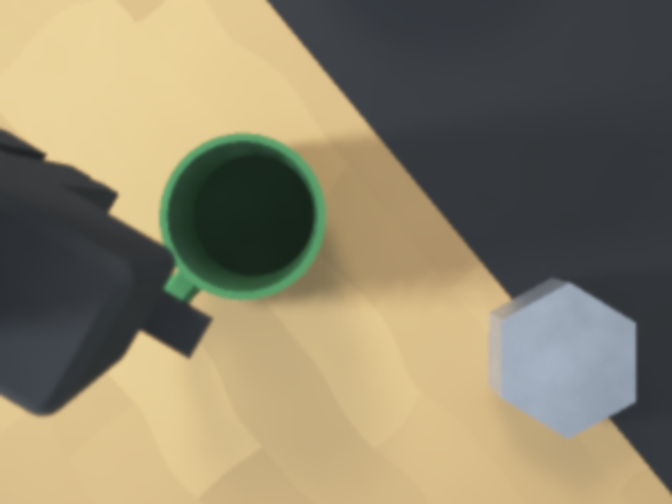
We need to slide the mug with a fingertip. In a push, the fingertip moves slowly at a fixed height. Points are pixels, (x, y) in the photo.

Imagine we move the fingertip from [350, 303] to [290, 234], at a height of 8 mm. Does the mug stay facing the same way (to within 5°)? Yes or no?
No
